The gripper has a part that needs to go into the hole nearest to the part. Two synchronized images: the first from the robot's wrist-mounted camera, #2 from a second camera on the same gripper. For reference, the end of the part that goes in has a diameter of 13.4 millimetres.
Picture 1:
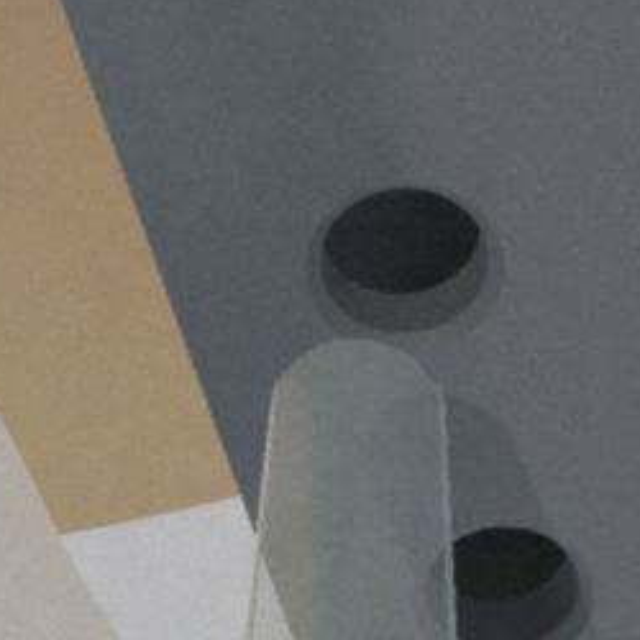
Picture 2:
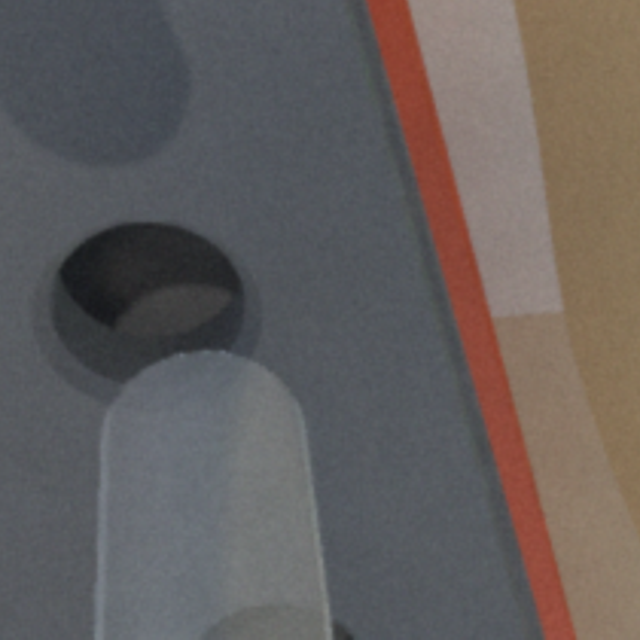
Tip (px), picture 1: x=358, y=402
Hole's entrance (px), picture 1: x=404, y=270
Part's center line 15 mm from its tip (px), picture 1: x=353, y=552
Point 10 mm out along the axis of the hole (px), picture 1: x=411, y=342
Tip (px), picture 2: x=203, y=428
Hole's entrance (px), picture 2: x=147, y=316
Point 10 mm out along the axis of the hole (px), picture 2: x=140, y=408
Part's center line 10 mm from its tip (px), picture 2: x=208, y=539
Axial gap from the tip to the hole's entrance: 14.6 mm
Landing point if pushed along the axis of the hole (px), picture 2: x=205, y=291
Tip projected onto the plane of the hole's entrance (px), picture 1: x=353, y=292
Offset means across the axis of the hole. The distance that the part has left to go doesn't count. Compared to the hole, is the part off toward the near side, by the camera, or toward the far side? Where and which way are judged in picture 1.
Toward the far side, 1.9 mm.
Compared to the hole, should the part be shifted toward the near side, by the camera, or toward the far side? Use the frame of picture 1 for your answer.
Toward the near side, 1.9 mm.
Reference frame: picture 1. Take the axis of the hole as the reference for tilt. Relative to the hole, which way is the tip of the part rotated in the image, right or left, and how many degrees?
Right, 3 degrees
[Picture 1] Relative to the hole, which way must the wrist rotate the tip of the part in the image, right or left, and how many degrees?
Left, 3 degrees
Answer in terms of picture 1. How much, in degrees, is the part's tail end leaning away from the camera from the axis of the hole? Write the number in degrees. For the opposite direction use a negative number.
1
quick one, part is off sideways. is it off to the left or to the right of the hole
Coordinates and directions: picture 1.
to the left
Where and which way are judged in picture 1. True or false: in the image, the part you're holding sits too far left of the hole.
True
